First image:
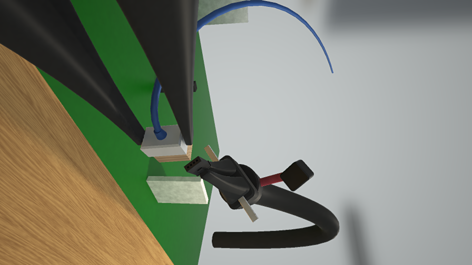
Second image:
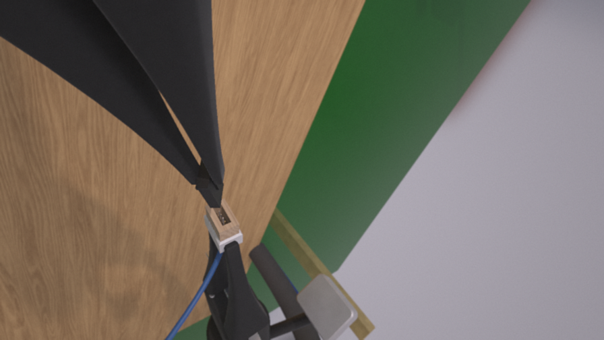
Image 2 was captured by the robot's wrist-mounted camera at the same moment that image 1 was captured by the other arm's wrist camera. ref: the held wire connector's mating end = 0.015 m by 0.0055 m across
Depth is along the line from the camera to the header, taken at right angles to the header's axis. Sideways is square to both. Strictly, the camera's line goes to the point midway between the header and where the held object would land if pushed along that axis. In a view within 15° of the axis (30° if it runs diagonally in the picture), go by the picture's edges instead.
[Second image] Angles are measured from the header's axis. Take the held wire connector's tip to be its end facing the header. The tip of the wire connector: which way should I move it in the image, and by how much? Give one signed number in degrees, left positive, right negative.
11.5°
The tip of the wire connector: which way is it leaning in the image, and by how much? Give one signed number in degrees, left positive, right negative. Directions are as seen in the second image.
-11.5°
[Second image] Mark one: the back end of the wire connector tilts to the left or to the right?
left
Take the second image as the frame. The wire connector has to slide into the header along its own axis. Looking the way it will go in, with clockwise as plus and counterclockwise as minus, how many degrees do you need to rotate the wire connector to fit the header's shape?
-32.5°
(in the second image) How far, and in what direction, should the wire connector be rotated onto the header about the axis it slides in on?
32.5 degrees counterclockwise
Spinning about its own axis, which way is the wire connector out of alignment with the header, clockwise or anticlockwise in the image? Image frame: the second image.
It's out clockwise.
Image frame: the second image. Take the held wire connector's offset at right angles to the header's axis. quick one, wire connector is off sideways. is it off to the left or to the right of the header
to the left
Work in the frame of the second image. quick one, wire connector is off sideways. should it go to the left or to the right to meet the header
to the right
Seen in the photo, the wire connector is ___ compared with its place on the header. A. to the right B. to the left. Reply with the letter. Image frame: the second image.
B
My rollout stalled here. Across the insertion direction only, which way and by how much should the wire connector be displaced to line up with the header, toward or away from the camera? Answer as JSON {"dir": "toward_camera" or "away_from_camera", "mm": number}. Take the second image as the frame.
{"dir": "away_from_camera", "mm": 4.1}
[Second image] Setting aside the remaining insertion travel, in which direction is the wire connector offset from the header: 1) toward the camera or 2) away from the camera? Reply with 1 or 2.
1
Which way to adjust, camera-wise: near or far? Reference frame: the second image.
Far.
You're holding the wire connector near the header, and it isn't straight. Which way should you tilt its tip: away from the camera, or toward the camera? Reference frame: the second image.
toward
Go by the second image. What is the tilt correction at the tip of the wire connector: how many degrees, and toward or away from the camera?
8.6° toward the camera
